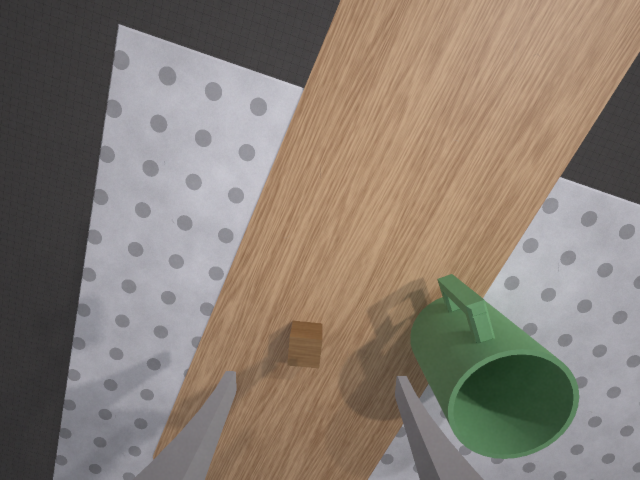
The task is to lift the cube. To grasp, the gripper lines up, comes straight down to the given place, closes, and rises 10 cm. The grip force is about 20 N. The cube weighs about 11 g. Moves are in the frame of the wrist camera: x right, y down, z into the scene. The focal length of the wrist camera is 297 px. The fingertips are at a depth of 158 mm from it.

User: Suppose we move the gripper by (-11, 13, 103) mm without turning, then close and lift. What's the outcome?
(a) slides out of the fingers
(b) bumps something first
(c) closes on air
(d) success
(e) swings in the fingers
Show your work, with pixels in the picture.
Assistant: Open fingertips: (256, 339) and (352, 342)
Their height above the table: 6 mm
Way in: clear.
The fingers overlap it by 20 mm from their tips.
Width at the pads: 26 mm
Once gripped, the pads press on it head-on.
Weight: about 11 g
Center of mass: (305, 343), 2 mm horizontally from the middle of where it's gripped
The pads can hold that.
Answer: d
